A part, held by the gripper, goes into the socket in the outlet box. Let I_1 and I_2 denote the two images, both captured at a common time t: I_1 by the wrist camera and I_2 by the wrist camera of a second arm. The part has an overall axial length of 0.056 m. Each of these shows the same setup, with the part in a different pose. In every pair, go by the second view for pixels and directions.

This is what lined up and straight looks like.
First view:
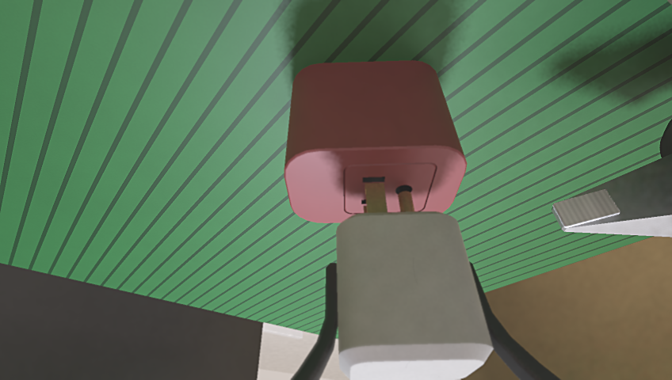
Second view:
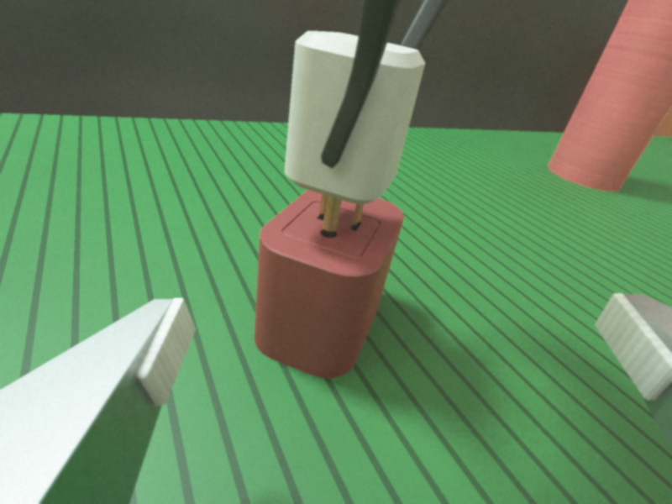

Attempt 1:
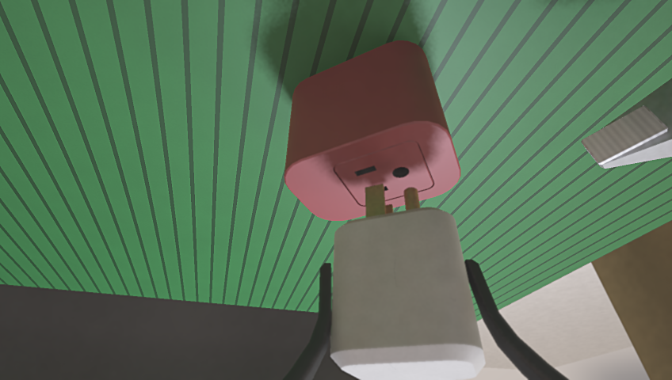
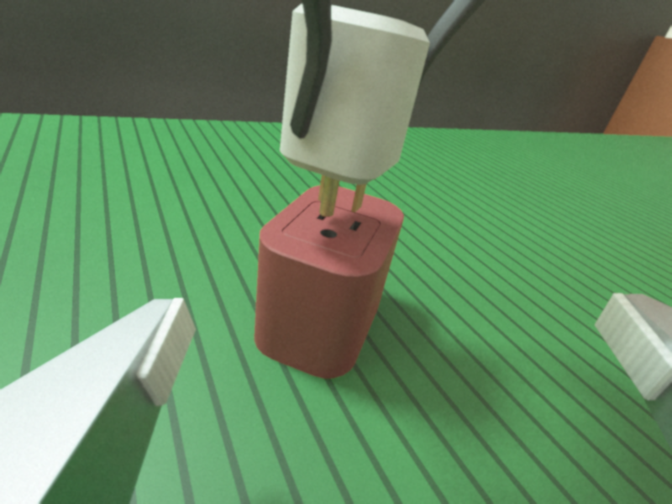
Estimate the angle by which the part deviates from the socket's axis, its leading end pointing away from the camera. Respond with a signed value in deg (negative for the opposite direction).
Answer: -2
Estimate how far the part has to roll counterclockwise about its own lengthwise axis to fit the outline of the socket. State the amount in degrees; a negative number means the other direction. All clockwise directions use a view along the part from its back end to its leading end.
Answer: 5
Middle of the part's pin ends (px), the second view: (333, 208)
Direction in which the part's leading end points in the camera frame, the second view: [-0.19, 0.84, 0.50]

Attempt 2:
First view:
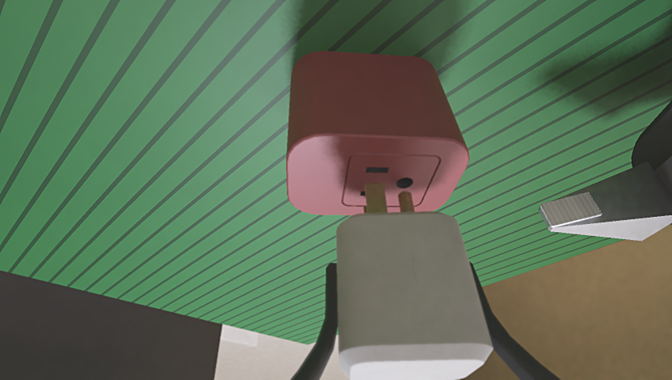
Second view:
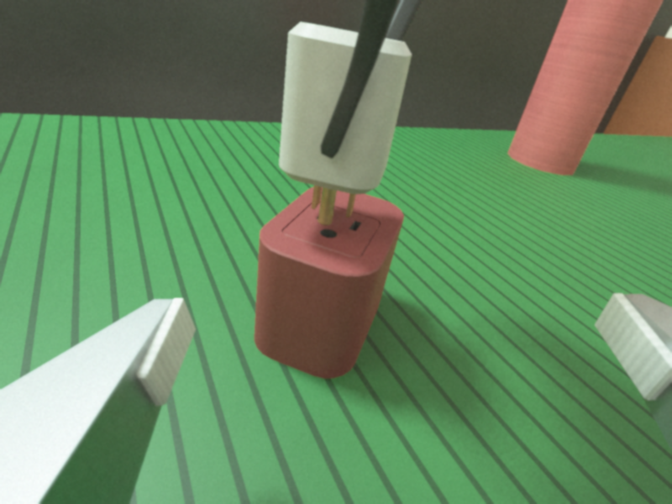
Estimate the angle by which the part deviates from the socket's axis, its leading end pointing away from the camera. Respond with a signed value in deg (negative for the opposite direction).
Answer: -2
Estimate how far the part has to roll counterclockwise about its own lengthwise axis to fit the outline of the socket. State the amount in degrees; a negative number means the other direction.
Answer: -7
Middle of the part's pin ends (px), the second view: (328, 216)
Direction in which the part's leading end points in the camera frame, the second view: [-0.17, 0.84, 0.51]

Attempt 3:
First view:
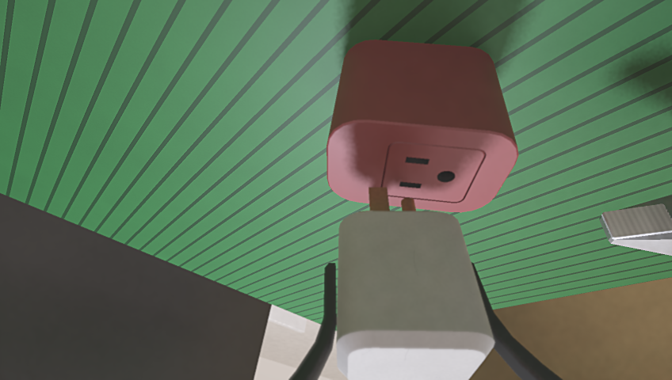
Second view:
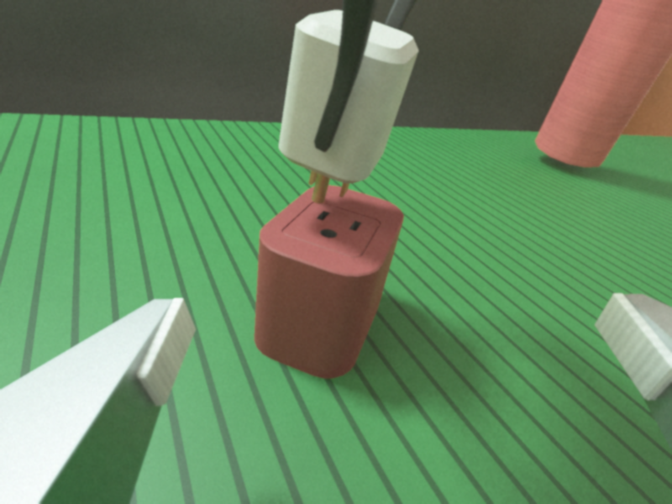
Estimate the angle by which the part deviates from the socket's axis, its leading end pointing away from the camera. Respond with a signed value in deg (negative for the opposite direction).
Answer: 7
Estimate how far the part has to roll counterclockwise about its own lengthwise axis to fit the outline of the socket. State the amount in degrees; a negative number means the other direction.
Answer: -2
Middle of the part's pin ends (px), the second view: (323, 193)
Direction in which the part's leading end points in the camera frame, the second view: [-0.25, 0.73, 0.63]

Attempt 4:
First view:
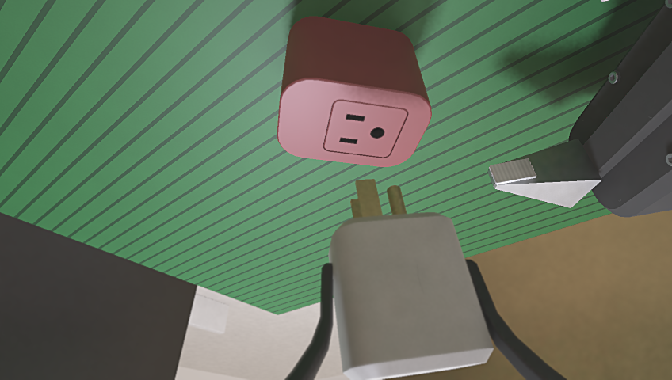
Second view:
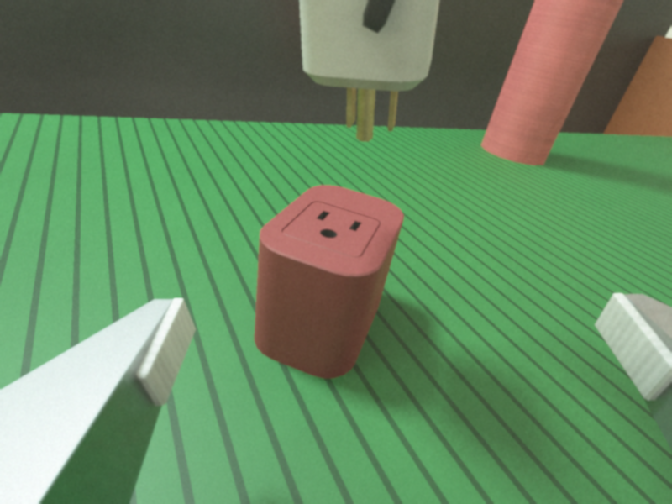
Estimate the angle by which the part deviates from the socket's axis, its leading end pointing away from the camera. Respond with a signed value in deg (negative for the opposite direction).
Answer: 6
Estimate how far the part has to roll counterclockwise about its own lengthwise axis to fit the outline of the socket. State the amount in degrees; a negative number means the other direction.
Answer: -6
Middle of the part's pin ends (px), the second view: (367, 132)
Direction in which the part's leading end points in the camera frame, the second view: [-0.02, 0.79, 0.62]
